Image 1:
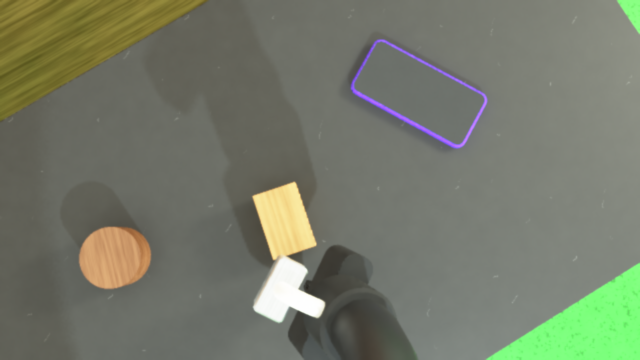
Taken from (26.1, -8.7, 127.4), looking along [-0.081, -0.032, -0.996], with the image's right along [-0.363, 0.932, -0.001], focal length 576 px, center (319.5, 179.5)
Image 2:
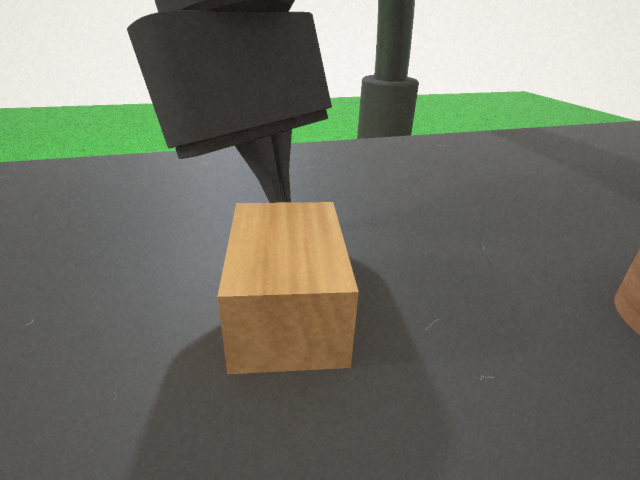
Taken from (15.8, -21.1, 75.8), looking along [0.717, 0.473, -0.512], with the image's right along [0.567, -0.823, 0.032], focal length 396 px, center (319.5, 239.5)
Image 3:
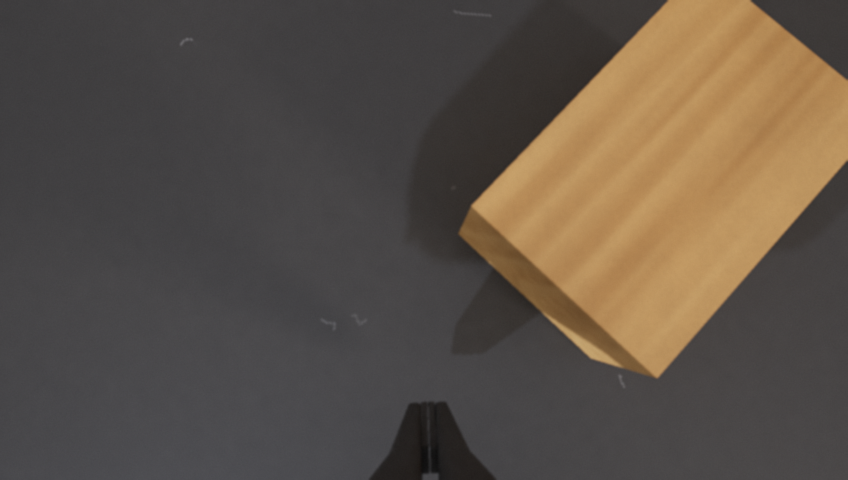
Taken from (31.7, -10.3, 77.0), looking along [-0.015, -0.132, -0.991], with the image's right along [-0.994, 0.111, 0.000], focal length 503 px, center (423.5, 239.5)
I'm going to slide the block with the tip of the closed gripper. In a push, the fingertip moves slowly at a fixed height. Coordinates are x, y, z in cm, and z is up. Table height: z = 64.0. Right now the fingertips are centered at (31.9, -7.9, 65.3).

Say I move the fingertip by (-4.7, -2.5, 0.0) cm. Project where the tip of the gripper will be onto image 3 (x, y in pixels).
(617, 279)

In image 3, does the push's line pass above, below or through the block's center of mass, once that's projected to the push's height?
Below it

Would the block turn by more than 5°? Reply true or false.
true
